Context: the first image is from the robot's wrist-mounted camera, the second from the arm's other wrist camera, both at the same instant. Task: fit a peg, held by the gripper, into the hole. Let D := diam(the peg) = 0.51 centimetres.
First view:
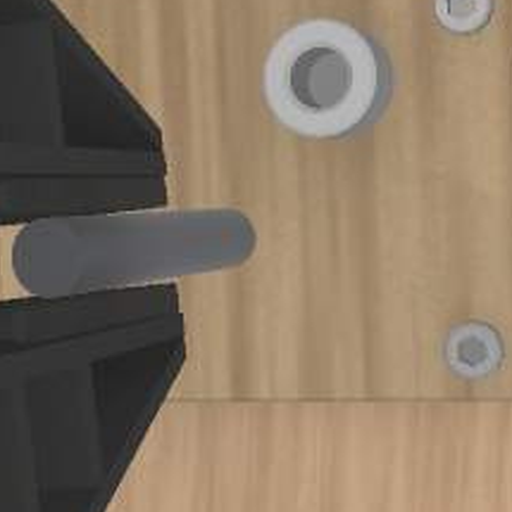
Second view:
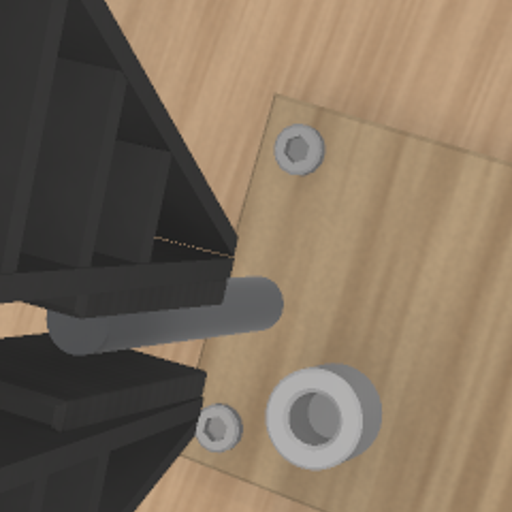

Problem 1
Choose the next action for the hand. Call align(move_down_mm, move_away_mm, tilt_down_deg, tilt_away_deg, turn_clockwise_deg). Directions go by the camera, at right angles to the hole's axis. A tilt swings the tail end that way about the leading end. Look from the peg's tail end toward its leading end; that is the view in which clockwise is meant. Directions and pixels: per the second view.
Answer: align(12.7, 7.8, 0, 0, 0)
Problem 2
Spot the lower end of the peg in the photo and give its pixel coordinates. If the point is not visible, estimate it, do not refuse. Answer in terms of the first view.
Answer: x=226, y=238
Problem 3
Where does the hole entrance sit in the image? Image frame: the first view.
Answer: x=317, y=77
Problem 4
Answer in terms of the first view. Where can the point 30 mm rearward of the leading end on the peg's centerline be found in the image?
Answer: x=79, y=254
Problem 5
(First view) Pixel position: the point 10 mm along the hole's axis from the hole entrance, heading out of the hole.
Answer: x=289, y=71
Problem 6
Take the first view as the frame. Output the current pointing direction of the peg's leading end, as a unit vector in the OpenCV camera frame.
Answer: [0.33, -0.10, 0.94]
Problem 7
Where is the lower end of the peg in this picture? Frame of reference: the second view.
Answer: x=258, y=303
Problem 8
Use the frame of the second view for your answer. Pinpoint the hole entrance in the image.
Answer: x=312, y=419
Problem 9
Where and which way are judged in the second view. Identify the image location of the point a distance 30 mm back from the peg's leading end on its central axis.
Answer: x=109, y=316
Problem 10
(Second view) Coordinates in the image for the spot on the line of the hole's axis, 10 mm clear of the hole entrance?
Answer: x=281, y=429
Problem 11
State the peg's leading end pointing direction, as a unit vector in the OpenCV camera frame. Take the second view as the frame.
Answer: [0.37, -0.10, 0.92]
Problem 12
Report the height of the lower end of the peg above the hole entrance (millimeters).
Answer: 29.3 mm
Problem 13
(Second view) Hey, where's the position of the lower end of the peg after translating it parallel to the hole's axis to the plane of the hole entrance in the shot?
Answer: x=353, y=295
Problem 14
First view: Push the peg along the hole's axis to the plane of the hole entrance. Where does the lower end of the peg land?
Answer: x=320, y=228
